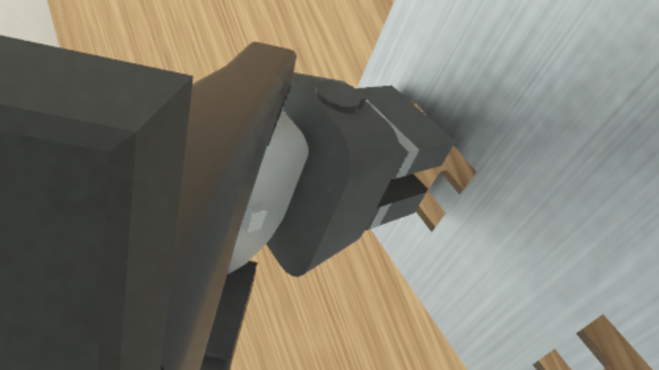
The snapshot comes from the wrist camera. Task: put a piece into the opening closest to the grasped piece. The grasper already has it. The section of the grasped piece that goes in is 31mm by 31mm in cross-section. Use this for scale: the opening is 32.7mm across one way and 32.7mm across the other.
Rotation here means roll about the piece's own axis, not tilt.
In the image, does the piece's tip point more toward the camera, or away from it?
Away
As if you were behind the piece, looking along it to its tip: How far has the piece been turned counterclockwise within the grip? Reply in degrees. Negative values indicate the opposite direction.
-11
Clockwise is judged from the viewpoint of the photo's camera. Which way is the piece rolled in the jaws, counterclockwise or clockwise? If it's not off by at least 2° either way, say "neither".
Clockwise
